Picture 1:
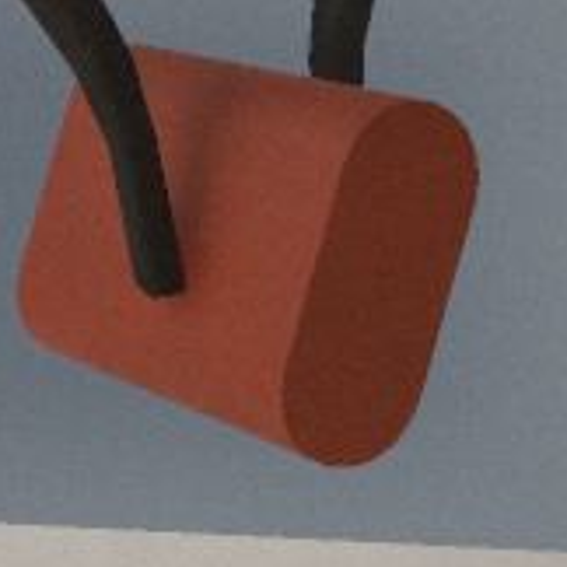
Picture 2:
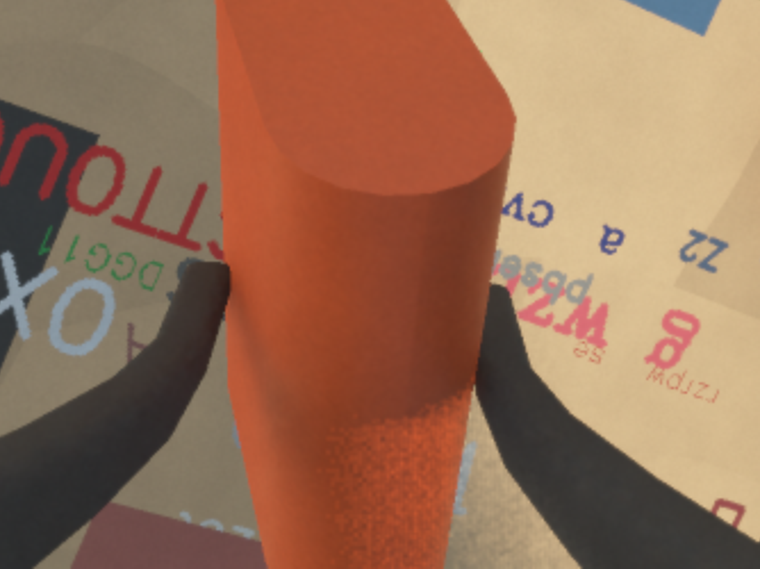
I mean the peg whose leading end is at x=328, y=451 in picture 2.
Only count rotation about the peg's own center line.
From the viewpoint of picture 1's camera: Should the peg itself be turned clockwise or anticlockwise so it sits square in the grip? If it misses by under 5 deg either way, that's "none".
Anticlockwise
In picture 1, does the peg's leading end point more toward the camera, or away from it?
Toward
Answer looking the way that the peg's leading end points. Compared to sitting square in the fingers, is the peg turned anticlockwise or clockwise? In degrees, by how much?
Anticlockwise, 18 deg
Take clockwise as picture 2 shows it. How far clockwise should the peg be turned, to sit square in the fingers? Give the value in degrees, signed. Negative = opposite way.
18
